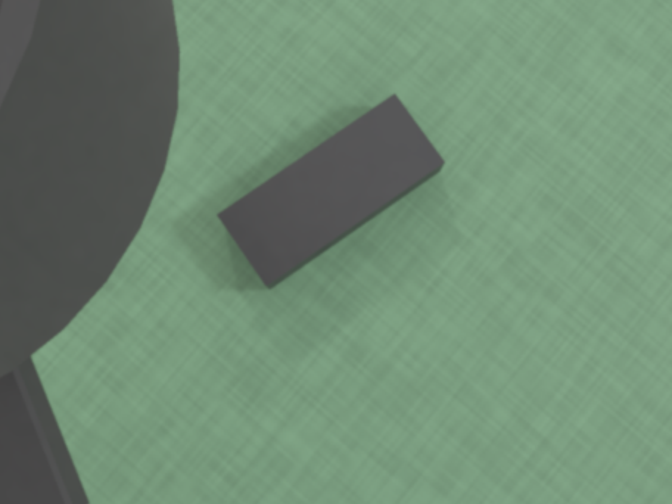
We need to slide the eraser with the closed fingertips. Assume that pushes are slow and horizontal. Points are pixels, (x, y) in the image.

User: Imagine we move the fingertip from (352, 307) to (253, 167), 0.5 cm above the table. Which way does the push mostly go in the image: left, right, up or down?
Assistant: up

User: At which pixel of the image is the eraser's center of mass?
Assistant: (331, 192)

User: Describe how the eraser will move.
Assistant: It slides, and turns clockwise by about 55° (seen from above).
